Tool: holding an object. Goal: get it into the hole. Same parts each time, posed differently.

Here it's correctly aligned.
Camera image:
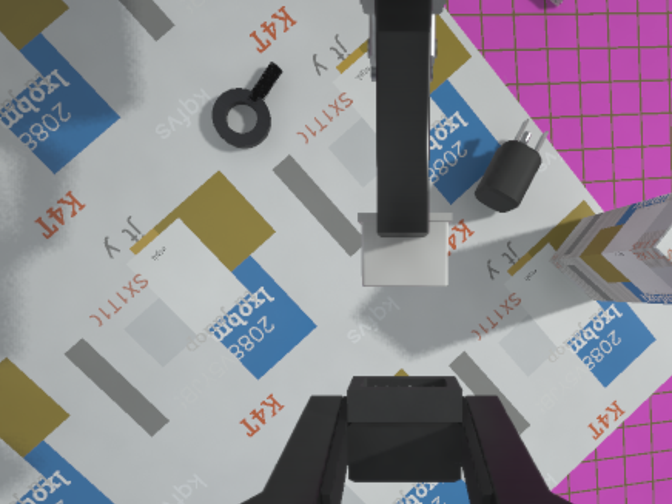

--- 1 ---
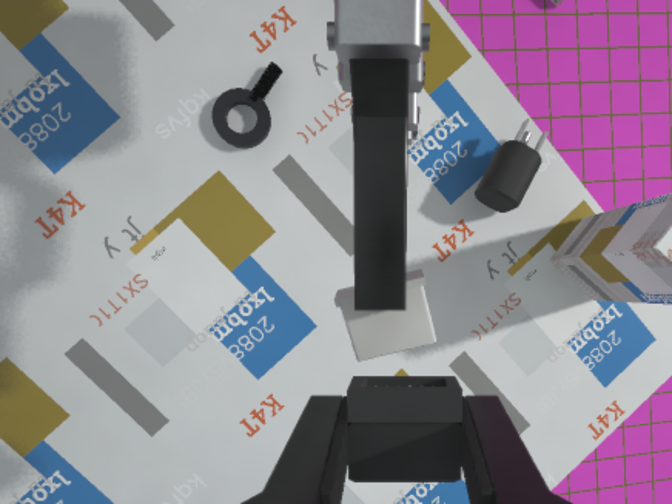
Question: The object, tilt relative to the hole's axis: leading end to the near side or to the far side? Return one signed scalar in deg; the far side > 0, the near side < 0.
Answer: +14
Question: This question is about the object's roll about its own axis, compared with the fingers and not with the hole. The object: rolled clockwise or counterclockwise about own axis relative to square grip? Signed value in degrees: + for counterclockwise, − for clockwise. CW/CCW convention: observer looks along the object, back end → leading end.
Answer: -2
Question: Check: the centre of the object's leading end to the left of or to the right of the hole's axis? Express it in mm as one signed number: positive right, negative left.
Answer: -2.1
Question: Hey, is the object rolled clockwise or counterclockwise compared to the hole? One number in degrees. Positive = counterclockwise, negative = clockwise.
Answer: 0
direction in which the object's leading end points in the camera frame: [0.25, 0.91, 0.33]
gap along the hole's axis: 8.9 mm

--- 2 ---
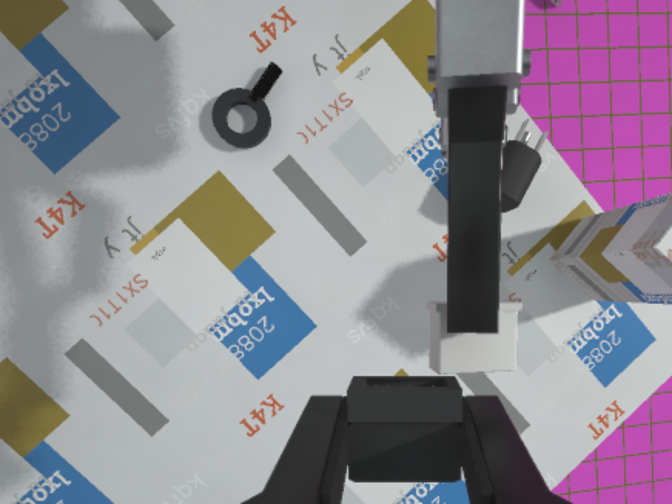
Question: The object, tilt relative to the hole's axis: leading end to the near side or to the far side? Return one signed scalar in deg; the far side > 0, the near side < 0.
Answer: 0
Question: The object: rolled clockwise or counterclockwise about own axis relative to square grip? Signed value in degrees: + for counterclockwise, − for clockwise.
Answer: +20
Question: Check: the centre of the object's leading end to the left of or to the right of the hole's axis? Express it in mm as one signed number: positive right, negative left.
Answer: +17.4
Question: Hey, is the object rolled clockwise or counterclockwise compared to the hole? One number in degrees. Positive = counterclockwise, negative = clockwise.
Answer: +12
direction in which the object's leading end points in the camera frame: [0.00, 0.99, 0.11]
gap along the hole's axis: 3.2 mm

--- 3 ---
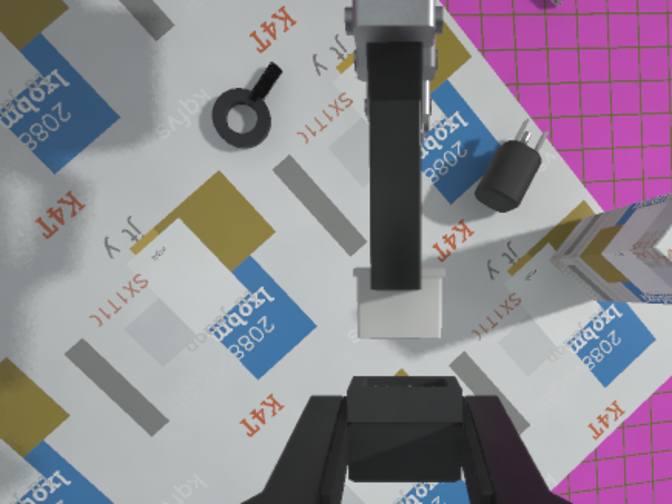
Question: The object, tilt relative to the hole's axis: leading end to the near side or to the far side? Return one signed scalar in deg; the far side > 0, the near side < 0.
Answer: +3
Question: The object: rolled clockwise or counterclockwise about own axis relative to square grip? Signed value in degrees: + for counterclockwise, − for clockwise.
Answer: 0
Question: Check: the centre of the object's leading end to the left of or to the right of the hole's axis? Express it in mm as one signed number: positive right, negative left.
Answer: -1.3
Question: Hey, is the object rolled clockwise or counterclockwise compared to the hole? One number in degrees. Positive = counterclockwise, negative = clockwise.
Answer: -1
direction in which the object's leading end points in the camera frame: [0.00, 0.99, 0.16]
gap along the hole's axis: 11.9 mm

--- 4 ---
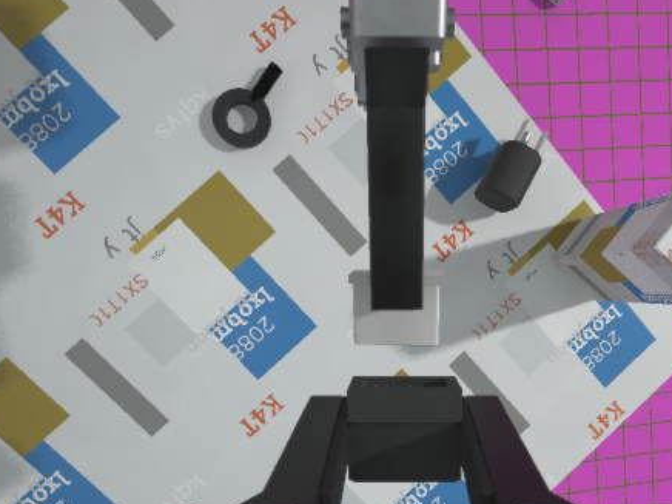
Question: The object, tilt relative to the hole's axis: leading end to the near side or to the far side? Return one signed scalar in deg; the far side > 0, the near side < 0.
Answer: +9
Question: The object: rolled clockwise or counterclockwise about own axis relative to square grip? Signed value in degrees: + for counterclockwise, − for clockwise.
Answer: -7
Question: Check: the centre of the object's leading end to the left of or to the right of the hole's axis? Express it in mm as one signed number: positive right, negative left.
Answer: -1.9
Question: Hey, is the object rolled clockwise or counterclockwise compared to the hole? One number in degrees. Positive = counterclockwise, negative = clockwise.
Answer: -5
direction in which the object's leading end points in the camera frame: [0.00, 0.97, 0.26]
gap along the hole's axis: 10.9 mm

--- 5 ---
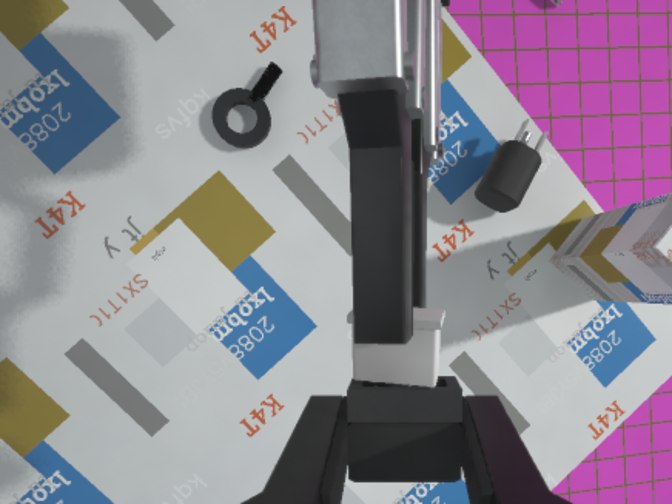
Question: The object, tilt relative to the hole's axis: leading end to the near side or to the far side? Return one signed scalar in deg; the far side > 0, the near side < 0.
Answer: +14
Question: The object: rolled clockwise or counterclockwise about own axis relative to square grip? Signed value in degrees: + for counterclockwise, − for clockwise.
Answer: 0
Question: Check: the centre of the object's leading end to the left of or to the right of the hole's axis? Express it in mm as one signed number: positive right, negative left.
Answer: -2.1
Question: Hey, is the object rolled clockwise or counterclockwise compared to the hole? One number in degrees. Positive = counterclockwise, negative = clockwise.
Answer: -11
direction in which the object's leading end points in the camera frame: [0.00, 0.94, 0.35]
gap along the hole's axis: 1.6 mm

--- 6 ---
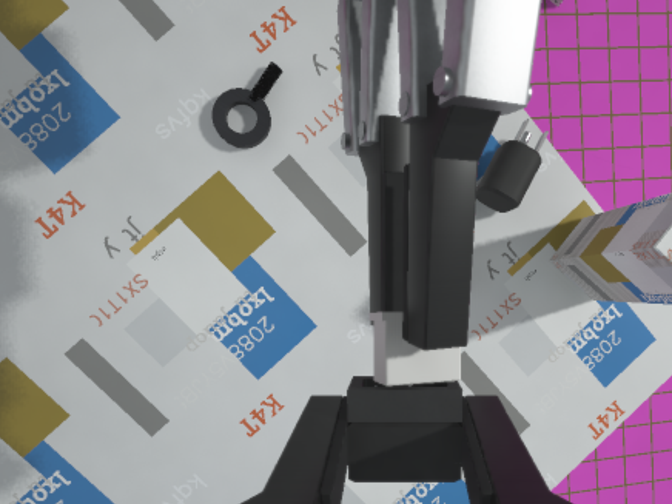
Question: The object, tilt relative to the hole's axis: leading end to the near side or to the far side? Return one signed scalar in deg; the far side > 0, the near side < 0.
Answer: -5
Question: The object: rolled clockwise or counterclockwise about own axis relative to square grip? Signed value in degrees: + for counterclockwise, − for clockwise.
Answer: 0
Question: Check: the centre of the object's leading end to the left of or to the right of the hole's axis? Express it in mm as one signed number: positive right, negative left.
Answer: +3.3
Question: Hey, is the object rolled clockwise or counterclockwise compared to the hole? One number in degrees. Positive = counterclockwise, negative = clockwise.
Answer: +24
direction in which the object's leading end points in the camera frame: [0.01, 1.00, 0.03]
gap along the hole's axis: 0.8 mm

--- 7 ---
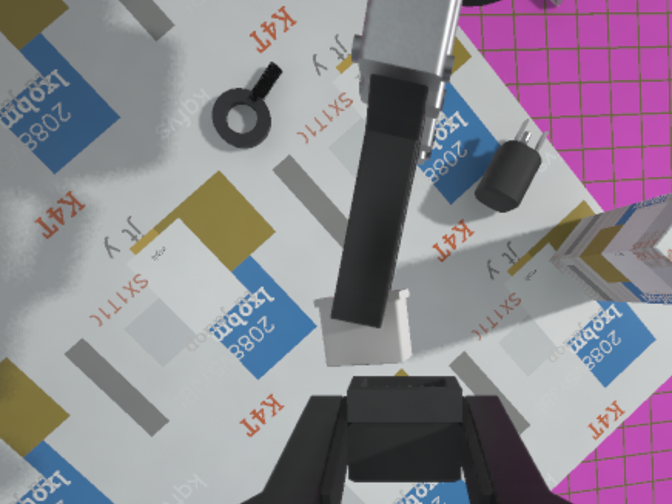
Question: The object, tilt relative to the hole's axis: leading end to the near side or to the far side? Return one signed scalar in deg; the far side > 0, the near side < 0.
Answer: 0
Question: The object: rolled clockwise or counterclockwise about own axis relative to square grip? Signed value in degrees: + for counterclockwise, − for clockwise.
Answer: -16
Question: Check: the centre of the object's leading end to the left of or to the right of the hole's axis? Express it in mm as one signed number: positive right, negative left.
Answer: -9.0
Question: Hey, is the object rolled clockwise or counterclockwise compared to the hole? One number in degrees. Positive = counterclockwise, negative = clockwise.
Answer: -16
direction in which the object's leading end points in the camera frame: [0.11, 0.99, 0.12]
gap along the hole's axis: 5.3 mm
